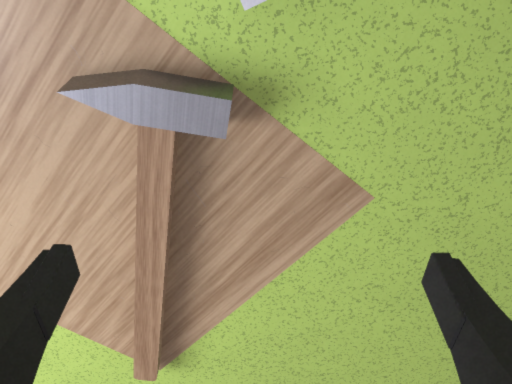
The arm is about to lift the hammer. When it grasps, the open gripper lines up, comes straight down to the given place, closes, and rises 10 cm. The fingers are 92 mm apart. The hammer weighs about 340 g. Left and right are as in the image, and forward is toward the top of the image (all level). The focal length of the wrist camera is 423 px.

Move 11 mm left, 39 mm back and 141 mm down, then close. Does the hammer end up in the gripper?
No.

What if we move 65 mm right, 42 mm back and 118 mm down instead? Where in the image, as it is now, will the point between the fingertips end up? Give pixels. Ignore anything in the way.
[373, 165]

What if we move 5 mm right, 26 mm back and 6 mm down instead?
[266, 308]

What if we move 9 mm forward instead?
[251, 238]

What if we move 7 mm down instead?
[251, 245]

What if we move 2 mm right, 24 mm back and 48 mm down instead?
[259, 221]

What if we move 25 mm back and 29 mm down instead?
[253, 256]

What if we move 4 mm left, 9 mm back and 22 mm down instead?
[241, 235]

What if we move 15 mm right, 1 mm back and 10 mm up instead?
[312, 296]
